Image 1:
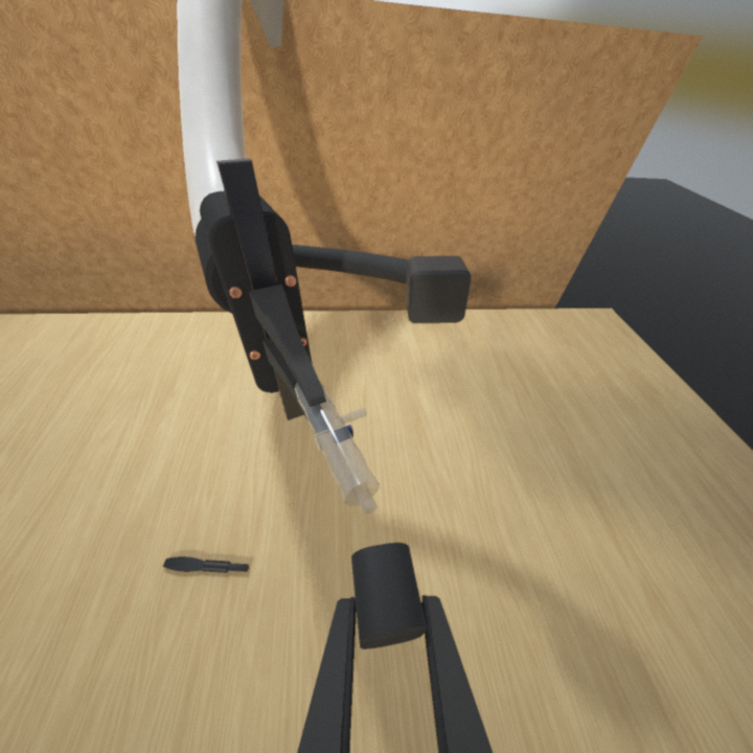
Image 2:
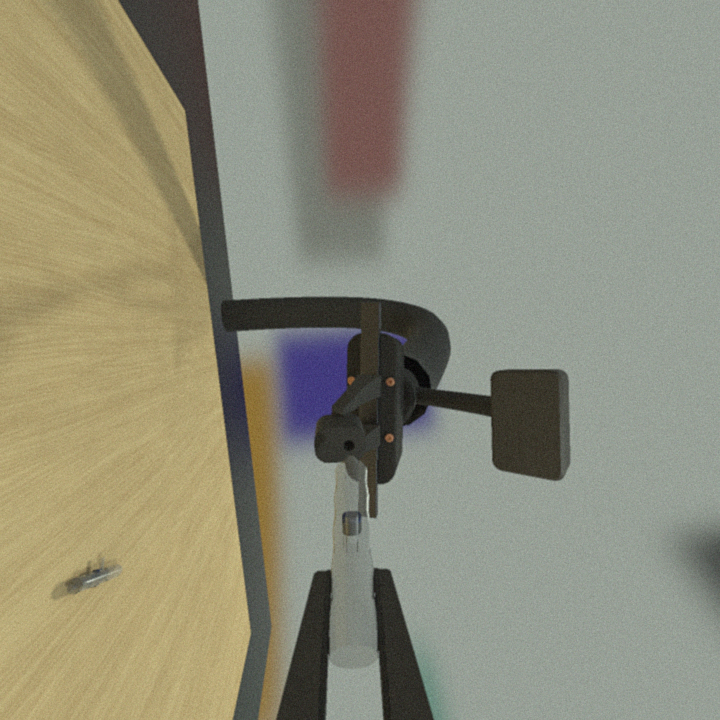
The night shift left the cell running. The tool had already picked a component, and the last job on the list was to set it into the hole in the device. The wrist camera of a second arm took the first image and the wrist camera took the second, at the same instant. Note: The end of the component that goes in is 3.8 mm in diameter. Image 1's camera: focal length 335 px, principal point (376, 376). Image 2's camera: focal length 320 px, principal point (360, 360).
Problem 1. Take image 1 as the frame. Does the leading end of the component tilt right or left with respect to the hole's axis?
Right
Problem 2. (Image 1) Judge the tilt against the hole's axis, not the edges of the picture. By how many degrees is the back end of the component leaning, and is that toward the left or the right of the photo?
17.7°, toward the left.
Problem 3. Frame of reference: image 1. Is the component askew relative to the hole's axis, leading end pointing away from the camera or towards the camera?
Towards
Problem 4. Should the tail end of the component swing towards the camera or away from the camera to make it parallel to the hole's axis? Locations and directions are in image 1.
Towards
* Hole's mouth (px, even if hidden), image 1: (378, 554)
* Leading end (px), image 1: (371, 509)
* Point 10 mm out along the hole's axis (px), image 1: (372, 513)
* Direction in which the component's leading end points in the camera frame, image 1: [0.45, 0.59, -0.67]
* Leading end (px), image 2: (350, 459)
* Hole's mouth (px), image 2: (348, 445)
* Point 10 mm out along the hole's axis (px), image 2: (350, 457)
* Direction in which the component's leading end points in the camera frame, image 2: [-0.04, -0.44, 0.90]
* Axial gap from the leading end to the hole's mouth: 11.0 mm
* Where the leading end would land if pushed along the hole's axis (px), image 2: (348, 446)
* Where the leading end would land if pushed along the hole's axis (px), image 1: (377, 554)
